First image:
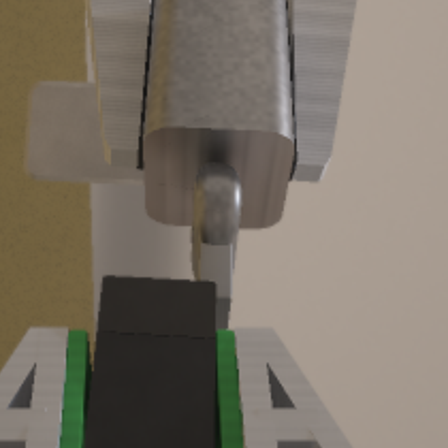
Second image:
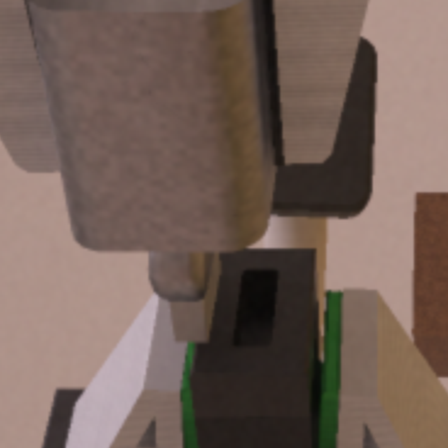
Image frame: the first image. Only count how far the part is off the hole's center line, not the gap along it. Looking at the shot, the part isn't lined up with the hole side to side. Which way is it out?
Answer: Right
